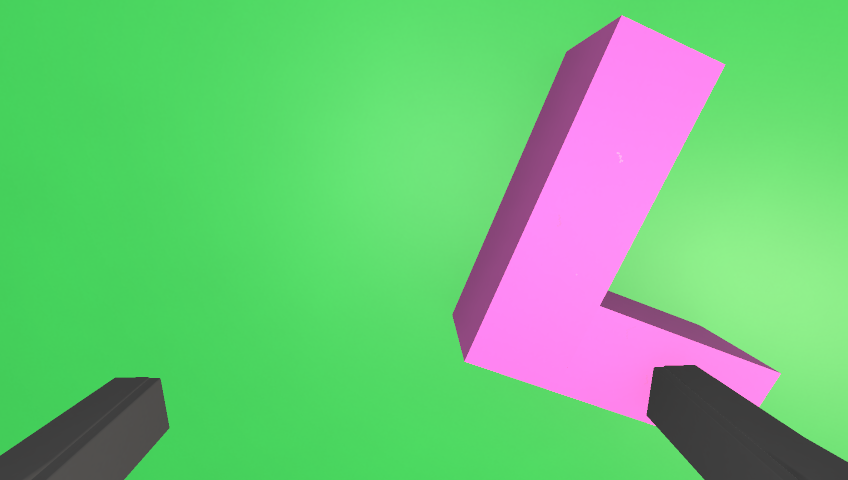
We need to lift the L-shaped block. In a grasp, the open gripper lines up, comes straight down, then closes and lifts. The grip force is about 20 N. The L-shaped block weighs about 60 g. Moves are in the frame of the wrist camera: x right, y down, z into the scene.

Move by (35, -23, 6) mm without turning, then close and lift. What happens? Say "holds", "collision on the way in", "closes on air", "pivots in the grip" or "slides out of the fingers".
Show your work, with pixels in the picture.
Open fingertips: (335, 289) and (780, 283)
Their height above the table: 17 mm
Way in: clear.
The fingers overlap it by 8 mm from their tips.
Width at the pads: 28 mm
Once gripped, the pads press on it about 20° from head-on.
Weight: about 60 g
Center of mass: (592, 272), 12 mm horizontally from the middle of where it's gripped
The pads can hold that.
Answer: holds

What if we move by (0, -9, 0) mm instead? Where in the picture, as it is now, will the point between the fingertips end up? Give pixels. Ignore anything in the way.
(412, 356)
